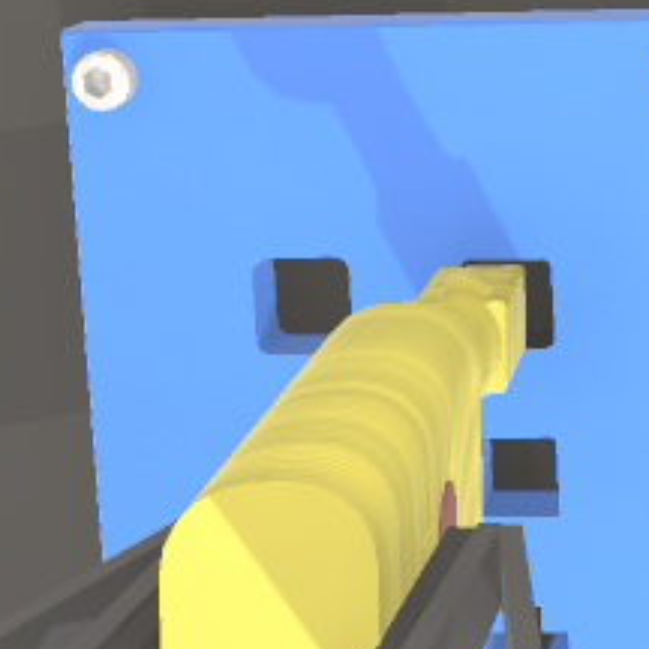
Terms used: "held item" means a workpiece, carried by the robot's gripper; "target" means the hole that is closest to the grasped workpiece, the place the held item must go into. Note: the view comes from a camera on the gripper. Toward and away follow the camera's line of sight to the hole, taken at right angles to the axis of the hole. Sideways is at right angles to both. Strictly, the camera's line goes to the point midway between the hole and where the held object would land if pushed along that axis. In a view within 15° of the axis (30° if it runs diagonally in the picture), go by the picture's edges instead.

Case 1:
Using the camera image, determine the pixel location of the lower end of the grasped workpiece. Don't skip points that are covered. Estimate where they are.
(482, 307)
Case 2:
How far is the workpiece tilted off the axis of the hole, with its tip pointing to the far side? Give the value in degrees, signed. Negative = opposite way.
7
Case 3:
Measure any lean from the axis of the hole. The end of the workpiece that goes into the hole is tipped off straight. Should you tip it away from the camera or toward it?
toward
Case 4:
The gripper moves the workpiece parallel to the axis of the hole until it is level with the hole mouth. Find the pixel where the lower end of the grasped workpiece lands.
(485, 303)
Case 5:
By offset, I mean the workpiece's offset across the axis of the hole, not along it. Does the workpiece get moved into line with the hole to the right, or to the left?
right
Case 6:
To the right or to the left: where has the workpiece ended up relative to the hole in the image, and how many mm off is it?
To the left, 2.1 mm
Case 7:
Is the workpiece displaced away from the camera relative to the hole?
Yes
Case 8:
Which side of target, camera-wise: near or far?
Far.
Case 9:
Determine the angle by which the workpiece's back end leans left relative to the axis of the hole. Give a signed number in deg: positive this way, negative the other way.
-4
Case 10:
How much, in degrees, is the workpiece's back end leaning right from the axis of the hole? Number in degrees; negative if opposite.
4
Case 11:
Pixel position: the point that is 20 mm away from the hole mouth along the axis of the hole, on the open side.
(440, 397)
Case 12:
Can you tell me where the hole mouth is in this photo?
(507, 304)
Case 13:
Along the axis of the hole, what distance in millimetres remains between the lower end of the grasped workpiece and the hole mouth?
0.9 mm
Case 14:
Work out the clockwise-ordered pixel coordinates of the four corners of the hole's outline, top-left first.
(460, 260), (550, 259), (555, 347), (465, 348)
